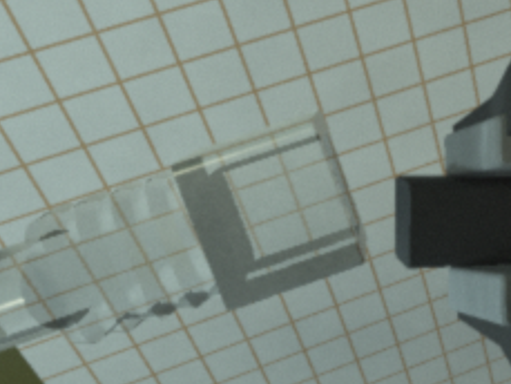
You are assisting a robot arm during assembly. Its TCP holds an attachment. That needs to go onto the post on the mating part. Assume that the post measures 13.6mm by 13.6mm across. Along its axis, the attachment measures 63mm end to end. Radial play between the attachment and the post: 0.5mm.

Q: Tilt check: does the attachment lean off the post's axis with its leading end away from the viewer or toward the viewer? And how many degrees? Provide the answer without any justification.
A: 11.9° toward
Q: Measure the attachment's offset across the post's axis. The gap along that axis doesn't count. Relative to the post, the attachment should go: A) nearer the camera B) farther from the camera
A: B
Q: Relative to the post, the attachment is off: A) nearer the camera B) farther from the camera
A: A
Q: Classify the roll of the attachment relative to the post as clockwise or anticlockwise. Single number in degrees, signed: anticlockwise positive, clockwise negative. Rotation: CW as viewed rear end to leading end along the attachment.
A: 0.0
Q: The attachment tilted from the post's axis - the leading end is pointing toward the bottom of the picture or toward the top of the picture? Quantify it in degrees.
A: 18.0° up
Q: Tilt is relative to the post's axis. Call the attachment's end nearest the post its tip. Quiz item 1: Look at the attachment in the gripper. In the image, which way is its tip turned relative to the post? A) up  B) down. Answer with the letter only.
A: A
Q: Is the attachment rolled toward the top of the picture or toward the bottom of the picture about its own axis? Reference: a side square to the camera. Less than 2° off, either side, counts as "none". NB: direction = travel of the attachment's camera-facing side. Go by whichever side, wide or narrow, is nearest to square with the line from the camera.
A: Down
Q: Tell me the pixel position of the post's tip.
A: (402, 221)
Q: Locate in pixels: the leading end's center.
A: (342, 182)
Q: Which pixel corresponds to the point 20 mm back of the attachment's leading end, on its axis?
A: (207, 228)
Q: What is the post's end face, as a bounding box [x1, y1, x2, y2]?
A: [394, 174, 410, 271]
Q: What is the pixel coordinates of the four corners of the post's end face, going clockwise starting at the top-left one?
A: (394, 174), (410, 183), (409, 271), (394, 255)
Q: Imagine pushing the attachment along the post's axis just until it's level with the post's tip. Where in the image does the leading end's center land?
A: (415, 181)
